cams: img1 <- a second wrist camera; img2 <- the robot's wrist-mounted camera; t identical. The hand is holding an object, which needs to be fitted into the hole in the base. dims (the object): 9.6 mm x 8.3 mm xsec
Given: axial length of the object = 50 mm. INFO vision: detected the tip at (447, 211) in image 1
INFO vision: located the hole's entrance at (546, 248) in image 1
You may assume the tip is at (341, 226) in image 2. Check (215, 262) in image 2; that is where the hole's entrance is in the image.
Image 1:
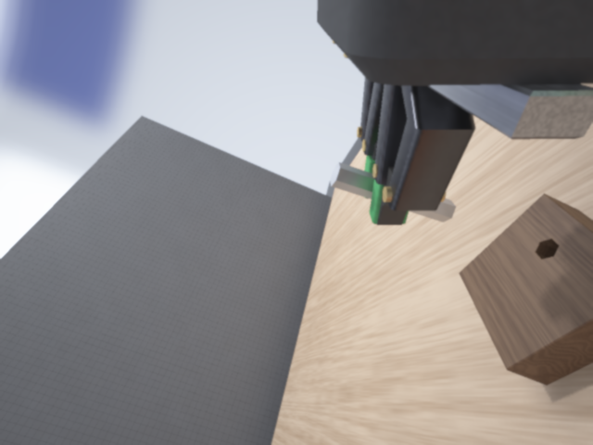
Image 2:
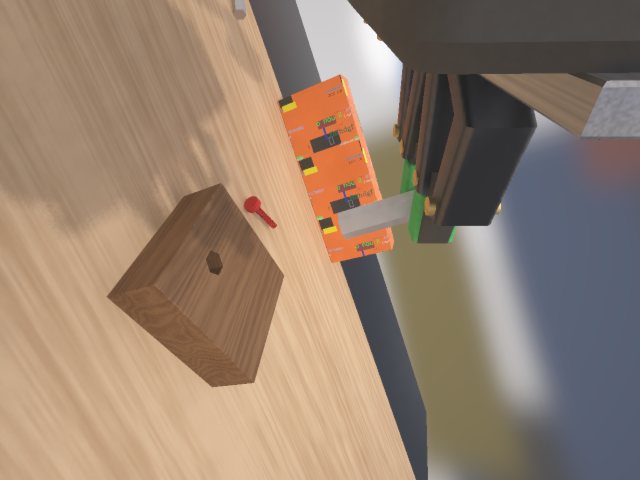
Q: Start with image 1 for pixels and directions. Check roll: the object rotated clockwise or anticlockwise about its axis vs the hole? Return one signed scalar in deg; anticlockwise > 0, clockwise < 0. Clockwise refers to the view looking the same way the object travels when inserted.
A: -1
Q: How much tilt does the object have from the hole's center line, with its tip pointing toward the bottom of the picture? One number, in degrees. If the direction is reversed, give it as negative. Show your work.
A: Tip at (447, 211)
50 mm back along its center line: (335, 174)
If it were straight, that would be at (337, 162)
The difference has a component of 11.5 px toward the bottom of the picture
At about 2.66 px/mm, that's 11.5 / 2.66 = 4.3 mm
Its tail end leans asin(4.3 / 50) = 5° that way, so its tip points toward the top of the picture
=> -5
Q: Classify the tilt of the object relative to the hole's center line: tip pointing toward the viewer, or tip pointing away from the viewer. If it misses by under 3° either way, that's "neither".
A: Away
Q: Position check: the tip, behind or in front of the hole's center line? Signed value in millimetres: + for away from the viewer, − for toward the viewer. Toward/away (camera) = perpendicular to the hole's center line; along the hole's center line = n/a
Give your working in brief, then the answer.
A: Image 1: tip at (447, 211), hole at (546, 248)
Image 2: tip at (341, 226), hole at (215, 262)
Let g be the gap along the axis, d the offset away from image 1's camera, and s the offset downward in image 1
s ≈ 2.7 mm
In image 1 it looks 33.4 mm out along the axis: 0.7 g + 0.72 d - 0.01 s = 33.4
In image 2 it looks 43.2 mm out along the axis: 0.79 g - 0.35 d + 0.5 s = 43.2
Solving: g = 51.4 mm, d = -3.5 mm
=> -3.5
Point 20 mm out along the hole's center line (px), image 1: (508, 231)
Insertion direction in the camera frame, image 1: [0.92, 0.38, 0.11]
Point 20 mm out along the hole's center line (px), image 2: (259, 251)
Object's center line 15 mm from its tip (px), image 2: (384, 213)
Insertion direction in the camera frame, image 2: [-0.91, 0.23, 0.35]
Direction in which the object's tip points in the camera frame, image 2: [-0.94, 0.27, 0.23]
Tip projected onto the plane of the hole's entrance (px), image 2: (220, 258)
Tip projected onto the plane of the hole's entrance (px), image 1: (549, 257)
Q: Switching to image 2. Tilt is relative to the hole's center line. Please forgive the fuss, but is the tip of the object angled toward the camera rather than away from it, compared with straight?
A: Yes
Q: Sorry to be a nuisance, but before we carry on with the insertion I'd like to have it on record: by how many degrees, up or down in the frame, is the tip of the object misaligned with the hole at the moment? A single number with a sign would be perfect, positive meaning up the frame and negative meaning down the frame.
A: -2°
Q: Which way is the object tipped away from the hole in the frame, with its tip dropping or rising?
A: dropping
